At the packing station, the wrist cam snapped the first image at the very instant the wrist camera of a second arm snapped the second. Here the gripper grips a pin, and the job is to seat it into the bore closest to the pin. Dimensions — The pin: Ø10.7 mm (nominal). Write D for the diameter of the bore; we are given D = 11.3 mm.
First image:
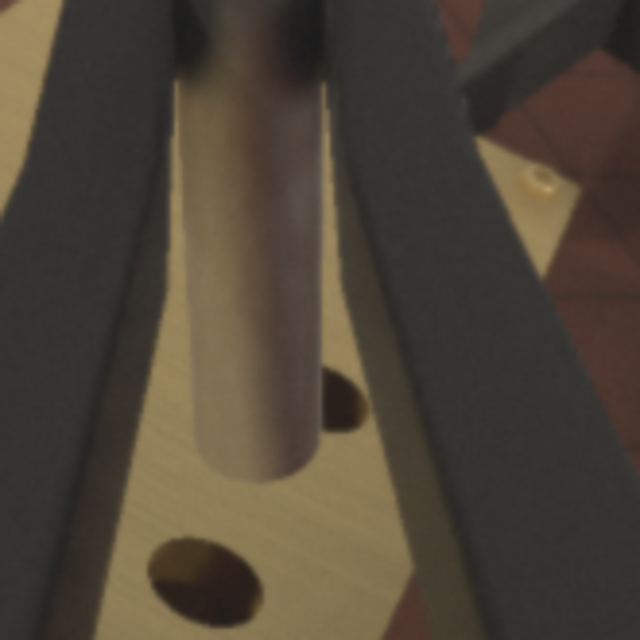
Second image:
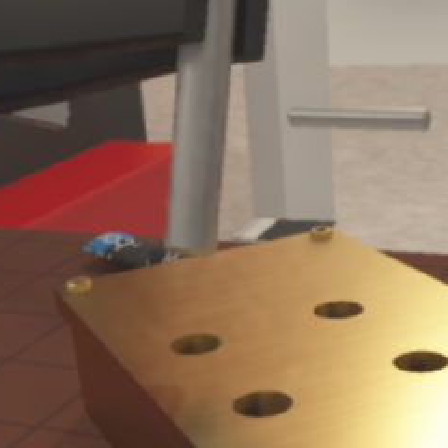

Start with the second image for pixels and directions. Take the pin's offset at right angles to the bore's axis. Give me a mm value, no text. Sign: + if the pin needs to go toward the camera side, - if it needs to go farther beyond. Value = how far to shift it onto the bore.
1.8
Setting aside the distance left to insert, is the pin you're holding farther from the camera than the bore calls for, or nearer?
Farther
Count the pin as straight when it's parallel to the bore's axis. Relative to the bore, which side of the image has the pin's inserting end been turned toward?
Left
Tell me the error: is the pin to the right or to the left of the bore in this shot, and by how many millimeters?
To the right, 0.8 millimeters
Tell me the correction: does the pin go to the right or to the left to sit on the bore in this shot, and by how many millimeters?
To the left, 0.8 millimeters
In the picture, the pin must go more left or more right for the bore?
More left
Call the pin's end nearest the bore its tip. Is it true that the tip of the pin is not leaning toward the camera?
No
